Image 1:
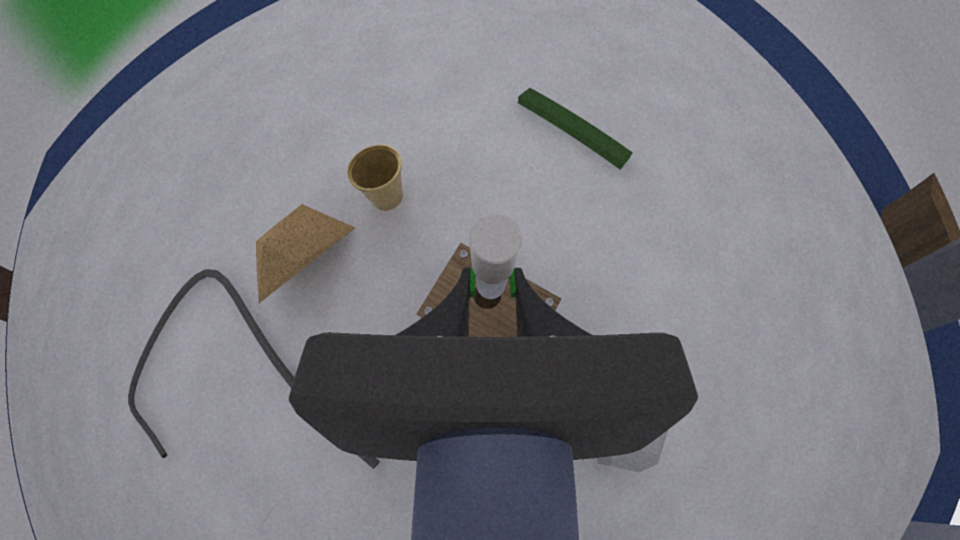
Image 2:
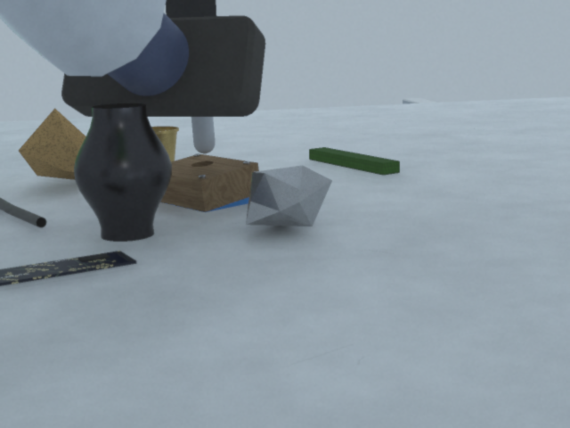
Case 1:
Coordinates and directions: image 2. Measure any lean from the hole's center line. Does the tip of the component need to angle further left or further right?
Further right

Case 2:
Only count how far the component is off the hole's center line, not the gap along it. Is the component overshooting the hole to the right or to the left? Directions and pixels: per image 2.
right

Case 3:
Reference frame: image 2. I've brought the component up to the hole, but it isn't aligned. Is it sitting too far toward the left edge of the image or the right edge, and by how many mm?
The right edge, 3.1 mm

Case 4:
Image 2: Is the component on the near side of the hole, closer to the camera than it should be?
No
